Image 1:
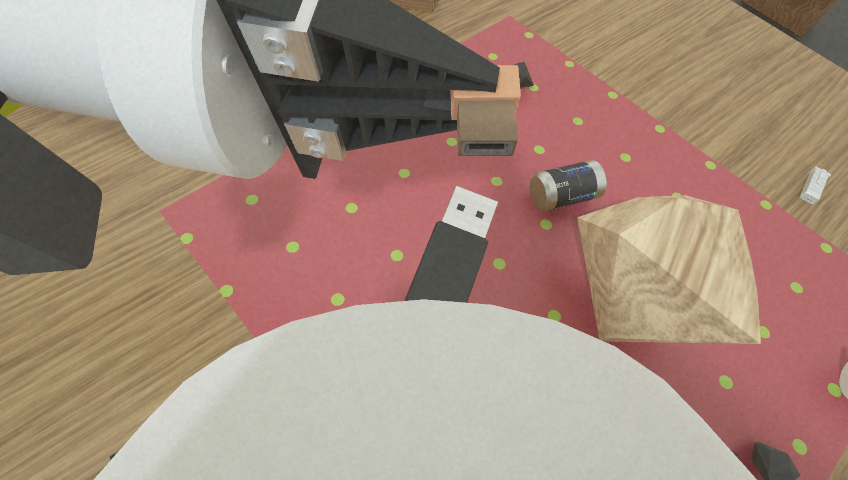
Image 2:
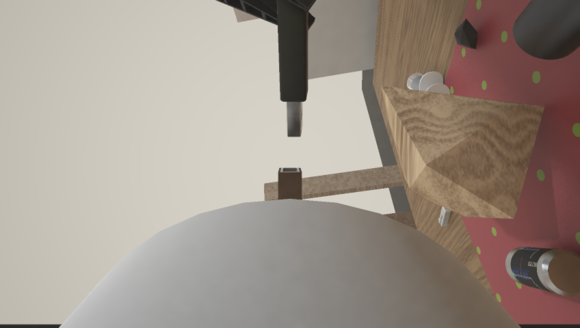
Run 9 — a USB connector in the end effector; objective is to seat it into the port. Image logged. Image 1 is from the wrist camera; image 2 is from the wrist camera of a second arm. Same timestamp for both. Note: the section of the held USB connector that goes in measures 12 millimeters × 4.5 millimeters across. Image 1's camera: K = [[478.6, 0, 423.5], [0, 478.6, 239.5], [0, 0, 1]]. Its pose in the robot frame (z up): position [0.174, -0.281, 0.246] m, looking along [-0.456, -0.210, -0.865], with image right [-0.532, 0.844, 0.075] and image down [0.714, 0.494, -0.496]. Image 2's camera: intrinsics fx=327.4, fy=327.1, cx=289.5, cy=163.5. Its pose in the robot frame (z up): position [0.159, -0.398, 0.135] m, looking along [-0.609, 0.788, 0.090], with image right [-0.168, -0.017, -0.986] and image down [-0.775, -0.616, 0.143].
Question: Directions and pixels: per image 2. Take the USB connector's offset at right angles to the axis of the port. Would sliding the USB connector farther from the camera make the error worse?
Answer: No
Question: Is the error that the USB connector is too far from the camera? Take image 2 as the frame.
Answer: No
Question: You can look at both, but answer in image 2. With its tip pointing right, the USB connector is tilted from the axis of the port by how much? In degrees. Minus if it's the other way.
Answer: 1
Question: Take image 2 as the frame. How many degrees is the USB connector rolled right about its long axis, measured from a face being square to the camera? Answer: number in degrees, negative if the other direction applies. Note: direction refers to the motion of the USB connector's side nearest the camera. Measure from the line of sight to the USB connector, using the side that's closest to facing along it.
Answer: -5
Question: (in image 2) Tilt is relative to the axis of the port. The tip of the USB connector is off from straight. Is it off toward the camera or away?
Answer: away
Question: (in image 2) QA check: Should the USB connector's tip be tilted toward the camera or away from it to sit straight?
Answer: The tip should be tilted 21° toward the camera.
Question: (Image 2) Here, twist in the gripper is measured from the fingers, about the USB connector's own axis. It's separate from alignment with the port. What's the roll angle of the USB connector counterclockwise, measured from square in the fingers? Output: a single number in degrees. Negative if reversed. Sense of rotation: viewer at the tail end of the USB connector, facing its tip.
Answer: -6
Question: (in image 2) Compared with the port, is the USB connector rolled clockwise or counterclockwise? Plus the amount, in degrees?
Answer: Clockwise, 5°
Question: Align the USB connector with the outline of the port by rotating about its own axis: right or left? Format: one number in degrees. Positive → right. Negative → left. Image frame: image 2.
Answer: 5
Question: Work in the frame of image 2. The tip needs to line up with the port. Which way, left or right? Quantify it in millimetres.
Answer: Left, 2 mm
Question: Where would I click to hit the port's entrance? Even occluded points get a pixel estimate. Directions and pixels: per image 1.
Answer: x=487, y=148
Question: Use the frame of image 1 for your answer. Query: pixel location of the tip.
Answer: x=475, y=196
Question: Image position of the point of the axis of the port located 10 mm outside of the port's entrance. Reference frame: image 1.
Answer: x=489, y=180
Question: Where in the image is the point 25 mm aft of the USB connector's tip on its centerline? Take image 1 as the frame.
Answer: x=443, y=279
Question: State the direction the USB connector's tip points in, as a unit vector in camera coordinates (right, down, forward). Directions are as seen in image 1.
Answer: [0.36, -0.86, 0.36]
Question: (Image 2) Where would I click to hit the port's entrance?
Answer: x=289, y=169
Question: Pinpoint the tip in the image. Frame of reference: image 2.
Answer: x=295, y=130
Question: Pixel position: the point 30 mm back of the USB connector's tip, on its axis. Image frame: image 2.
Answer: x=293, y=37
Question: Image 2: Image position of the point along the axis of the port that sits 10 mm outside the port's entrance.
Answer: x=289, y=141
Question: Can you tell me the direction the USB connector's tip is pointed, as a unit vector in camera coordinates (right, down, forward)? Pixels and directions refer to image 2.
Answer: [0.02, 0.90, 0.44]
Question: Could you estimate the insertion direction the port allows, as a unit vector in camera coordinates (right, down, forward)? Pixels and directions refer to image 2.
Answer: [0.00, 1.00, 0.09]
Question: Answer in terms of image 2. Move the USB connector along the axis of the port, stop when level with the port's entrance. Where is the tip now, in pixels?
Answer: x=295, y=171
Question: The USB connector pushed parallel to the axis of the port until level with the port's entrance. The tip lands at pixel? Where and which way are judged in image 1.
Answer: x=473, y=152
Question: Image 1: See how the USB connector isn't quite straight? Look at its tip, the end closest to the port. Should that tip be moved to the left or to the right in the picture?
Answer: Left
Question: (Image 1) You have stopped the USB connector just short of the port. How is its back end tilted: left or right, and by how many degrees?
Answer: Left, 21°
